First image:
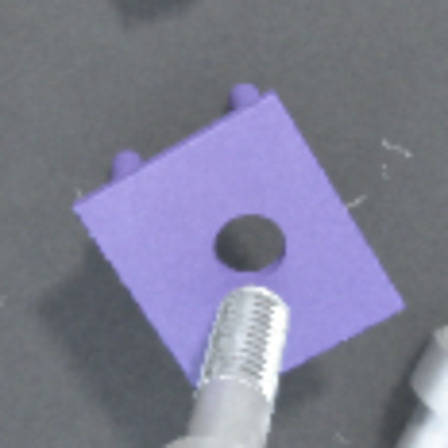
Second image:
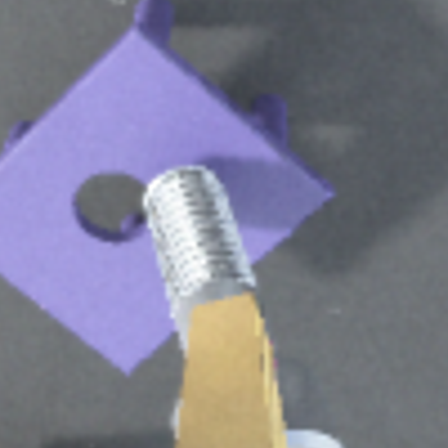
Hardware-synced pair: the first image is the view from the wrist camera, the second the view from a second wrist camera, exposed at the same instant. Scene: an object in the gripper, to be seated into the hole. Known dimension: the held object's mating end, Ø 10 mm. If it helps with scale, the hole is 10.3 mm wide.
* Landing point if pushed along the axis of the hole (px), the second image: x=183, y=187

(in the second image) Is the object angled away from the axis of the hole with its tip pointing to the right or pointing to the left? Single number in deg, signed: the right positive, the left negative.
-17
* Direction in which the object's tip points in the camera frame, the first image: [0.24, -0.45, 0.86]
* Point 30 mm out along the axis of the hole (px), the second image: x=82, y=371

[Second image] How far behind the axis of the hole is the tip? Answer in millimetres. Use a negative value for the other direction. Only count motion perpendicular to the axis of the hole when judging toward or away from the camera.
-4.4

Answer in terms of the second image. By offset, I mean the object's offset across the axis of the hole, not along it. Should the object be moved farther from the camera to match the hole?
Yes
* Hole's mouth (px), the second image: x=114, y=207
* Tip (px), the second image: x=183, y=194

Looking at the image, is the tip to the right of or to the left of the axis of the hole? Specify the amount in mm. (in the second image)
Right, 8.1 mm

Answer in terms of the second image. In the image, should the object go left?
Yes

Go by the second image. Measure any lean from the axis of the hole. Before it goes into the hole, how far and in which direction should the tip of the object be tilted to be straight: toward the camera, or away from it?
8° away from the camera
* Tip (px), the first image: x=254, y=312
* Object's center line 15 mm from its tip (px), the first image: x=237, y=385
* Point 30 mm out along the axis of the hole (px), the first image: x=276, y=358
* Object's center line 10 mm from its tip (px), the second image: x=201, y=253
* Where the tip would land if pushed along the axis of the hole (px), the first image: x=253, y=306
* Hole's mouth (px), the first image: x=249, y=247

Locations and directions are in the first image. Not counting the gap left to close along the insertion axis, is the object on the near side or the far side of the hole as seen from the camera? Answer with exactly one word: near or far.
far

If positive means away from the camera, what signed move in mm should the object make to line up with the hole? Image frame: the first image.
-9.1 mm
